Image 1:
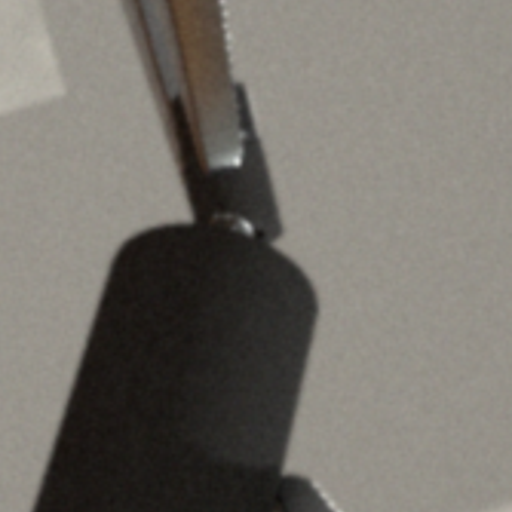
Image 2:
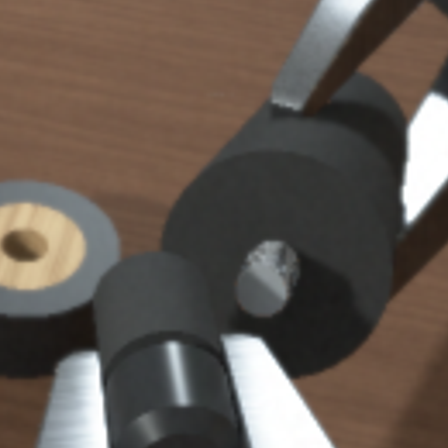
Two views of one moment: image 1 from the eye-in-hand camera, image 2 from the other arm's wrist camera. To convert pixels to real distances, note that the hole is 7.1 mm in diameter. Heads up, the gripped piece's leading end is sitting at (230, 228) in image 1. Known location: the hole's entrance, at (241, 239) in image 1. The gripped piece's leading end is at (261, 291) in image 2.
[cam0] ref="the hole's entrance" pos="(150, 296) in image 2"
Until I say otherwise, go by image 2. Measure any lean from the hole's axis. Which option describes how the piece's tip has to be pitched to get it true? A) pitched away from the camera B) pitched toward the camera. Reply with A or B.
A
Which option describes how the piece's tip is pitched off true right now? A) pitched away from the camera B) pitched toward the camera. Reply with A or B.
B
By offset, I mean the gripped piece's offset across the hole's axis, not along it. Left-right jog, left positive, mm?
11.7 mm
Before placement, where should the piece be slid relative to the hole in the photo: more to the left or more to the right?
It should be slid more to the left.
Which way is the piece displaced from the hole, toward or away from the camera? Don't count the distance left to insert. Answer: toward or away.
away
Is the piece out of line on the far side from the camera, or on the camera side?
On the far side from the camera, 5.1 mm.
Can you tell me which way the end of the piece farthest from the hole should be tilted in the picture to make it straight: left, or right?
Left
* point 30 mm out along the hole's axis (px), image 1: (289, 445)
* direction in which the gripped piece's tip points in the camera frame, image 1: [0.26, -0.75, 0.61]
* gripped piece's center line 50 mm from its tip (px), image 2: (307, 194)
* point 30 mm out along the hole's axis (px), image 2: (122, 134)
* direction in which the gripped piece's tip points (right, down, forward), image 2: [-0.20, 0.09, -0.97]
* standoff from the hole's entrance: 3.0 mm
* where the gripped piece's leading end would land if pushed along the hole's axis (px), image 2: (266, 309)
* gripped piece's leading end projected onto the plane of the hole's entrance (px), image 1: (225, 208)
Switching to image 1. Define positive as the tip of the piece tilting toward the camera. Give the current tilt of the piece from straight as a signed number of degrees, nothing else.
-22
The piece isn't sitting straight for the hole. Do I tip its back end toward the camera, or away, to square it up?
Away
